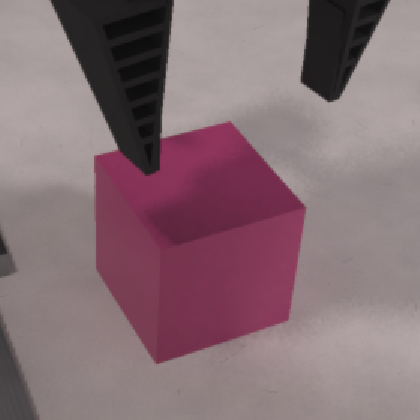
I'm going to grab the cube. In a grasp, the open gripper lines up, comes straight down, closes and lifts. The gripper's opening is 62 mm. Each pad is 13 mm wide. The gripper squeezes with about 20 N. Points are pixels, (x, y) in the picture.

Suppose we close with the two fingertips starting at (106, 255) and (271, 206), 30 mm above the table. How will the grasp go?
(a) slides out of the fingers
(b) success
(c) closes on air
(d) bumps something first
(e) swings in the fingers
b
